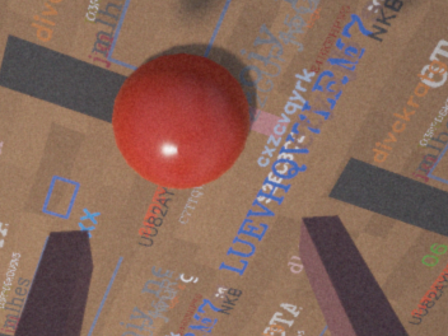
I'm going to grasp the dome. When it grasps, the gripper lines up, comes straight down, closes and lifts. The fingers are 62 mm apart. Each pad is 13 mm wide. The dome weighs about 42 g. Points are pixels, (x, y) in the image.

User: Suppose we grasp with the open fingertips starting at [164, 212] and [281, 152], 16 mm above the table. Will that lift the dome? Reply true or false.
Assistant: false
